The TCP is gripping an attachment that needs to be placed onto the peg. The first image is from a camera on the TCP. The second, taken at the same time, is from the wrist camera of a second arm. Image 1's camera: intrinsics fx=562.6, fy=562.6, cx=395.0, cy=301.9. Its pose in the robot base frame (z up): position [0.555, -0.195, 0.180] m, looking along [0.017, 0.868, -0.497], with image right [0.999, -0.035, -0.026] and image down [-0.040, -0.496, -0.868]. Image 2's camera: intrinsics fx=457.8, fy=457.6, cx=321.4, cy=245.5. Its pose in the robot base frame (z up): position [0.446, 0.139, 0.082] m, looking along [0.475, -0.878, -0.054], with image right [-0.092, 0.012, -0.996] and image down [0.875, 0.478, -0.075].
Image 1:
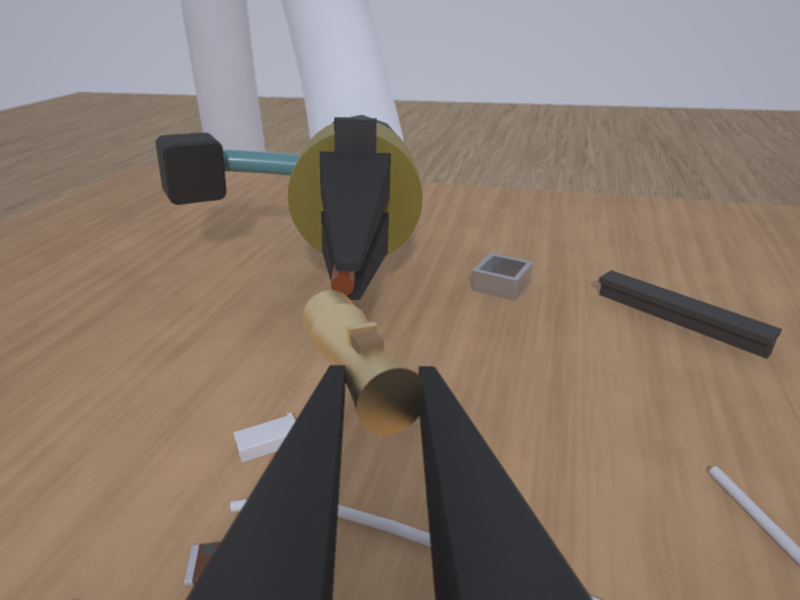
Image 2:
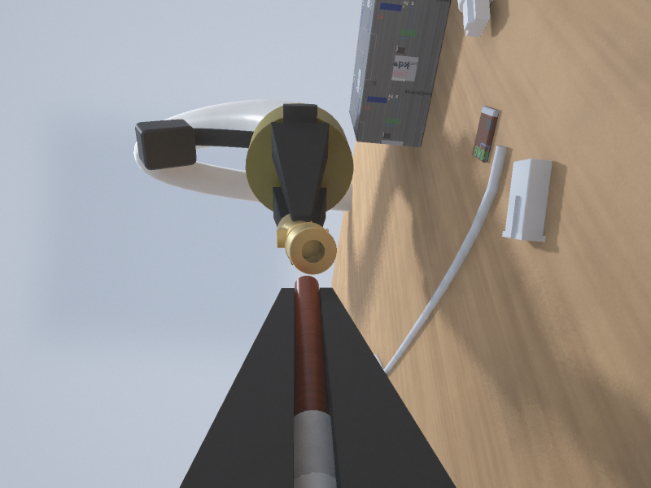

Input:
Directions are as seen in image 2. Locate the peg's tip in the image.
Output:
[306, 285]
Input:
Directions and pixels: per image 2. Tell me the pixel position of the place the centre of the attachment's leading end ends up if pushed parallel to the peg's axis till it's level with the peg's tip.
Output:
[315, 276]
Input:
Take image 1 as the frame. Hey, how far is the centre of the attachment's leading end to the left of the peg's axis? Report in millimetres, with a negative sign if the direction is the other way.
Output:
3.8
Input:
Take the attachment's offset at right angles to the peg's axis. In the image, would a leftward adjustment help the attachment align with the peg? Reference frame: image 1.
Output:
No
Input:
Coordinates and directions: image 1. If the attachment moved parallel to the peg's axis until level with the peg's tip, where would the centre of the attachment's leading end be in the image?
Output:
[331, 292]
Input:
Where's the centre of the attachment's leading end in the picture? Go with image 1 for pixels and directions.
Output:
[328, 315]
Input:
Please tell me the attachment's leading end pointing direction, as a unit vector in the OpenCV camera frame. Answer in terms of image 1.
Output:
[-0.37, -0.34, 0.86]
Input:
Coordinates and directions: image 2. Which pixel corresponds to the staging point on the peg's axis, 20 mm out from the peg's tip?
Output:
[305, 258]
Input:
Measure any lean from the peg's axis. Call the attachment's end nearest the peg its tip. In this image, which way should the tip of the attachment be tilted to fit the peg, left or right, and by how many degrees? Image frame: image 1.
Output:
Right, 19 degrees
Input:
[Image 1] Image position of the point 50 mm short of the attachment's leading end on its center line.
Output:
[374, 378]
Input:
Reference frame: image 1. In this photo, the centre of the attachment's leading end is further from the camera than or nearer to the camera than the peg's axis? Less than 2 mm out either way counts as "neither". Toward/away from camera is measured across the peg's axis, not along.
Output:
further
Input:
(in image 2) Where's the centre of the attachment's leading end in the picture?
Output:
[313, 251]
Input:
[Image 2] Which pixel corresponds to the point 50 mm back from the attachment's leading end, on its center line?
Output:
[298, 234]
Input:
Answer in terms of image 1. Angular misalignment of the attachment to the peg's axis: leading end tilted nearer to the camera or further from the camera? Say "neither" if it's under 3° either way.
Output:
further
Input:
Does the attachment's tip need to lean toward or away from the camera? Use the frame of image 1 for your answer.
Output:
It needs to lean toward the camera.
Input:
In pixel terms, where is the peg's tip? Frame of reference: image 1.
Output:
[342, 286]
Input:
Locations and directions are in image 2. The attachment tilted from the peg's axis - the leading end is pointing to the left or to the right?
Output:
right
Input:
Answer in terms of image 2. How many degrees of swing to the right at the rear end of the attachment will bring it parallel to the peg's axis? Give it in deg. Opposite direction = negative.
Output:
7
